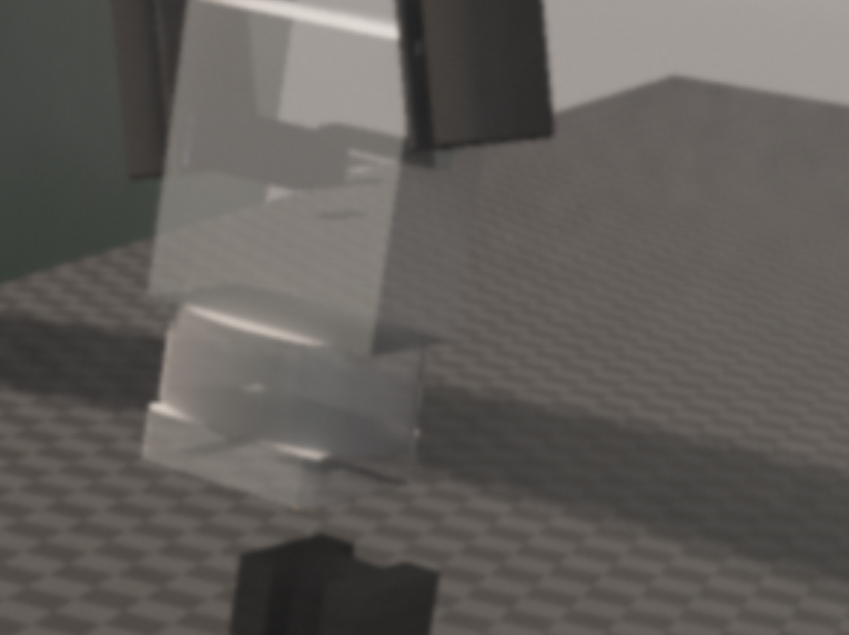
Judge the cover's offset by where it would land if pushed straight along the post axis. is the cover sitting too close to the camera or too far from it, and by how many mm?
too far from the camera, 3.3 mm
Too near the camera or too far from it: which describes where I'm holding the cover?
Too far from it.
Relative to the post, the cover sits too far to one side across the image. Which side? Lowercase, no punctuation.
left
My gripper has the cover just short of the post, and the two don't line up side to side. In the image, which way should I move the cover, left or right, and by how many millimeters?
Right, 11.4 mm
